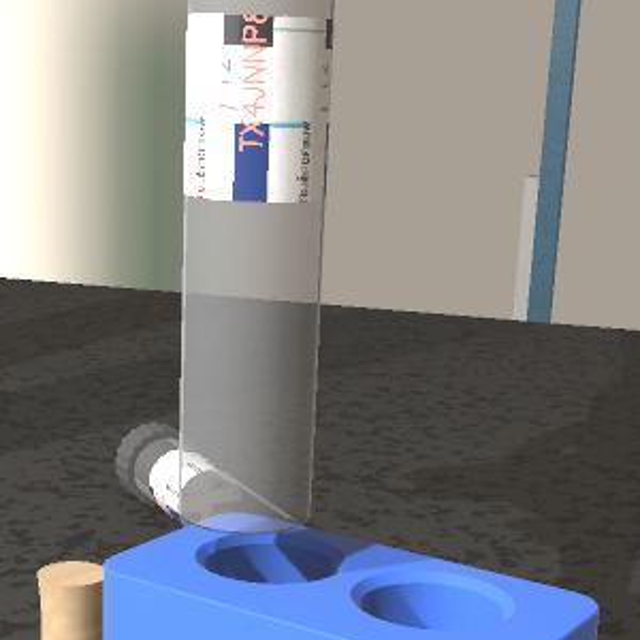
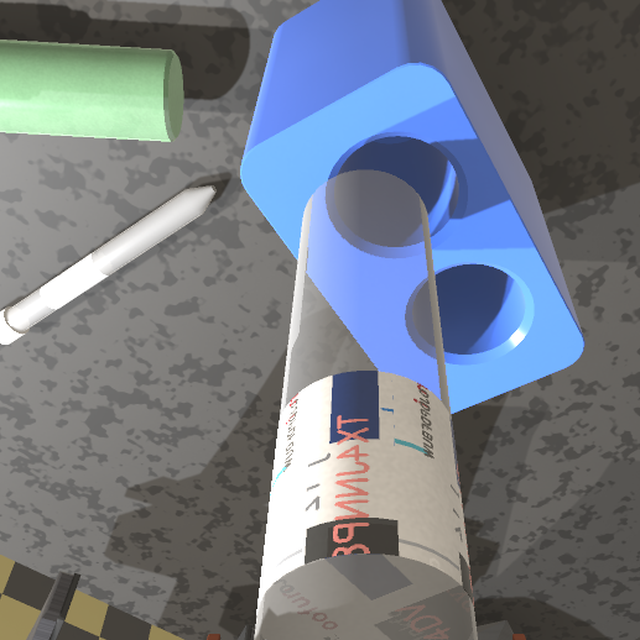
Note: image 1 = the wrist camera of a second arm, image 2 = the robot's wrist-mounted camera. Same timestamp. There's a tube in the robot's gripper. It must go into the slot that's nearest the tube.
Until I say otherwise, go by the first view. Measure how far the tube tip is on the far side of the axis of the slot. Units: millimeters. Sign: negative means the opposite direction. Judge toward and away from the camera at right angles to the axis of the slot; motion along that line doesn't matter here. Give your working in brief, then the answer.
The first view: tip at [244, 516], slot at [271, 557]
The second view: tip at [365, 224], slot at [396, 198]
Let g be the gap along the axis, d the offset away from the first view's camera, and s the offset to the right in the first view
s ≈ -5.4 mm
In the first view it looks 7.4 mm out along the axis: 0.94 g + 0.33 d = 7.4
In the second view it looks 4.6 mm out along the axis: 0.48 g - 0.75 d + 0.45 s = 4.6
Solving: g = 9.1 mm, d = -3.5 mm
Answer: -3.5

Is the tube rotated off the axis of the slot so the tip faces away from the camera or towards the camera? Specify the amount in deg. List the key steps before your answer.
If it were straight, the tube would be seen about 72° from end-on
It's seen about 72° from end-on
Its tail end leans 72 - 72 = 0°
Answer: 0 deg

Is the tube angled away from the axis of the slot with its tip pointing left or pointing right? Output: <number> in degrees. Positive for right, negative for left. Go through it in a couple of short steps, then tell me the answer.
Tip at [244, 516]
50 mm back along its center line: [253, 245]
If it were straight, that would be at [253, 245]
The difference has a component of 0.0 px left
At about 5.7 px/mm, that's 0.0 / 5.7 = 0.0 mm
Its tail end leans asin(0.0 / 50) = 0° that way
Answer: 0

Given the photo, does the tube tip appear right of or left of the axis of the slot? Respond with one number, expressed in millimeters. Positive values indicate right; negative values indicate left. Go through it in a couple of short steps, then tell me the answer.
Tip at [244, 516], slot at [271, 557]
Gap along the axis ≈ 9.1 mm
Pushed straight in, it lands at [242, 562]
Its miss has a component of 28.5 px left
Scale that way ≈ 5.3 px/mm
Offset = 28.5 / 5.3 = 5.4 mm
Answer: -5.4

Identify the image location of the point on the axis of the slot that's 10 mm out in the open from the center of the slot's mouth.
[273, 506]

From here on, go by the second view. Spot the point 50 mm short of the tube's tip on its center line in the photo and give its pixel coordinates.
[365, 396]

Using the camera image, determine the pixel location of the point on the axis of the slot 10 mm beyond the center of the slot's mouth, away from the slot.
[398, 223]

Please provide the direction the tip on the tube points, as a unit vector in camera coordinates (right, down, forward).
[0.00, -0.61, 0.79]

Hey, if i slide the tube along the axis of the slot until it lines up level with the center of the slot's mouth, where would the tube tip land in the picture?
[365, 201]

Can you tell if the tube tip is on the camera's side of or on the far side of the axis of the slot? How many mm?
far side, 0.4 mm

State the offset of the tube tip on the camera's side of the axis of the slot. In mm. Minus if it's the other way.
-0.4
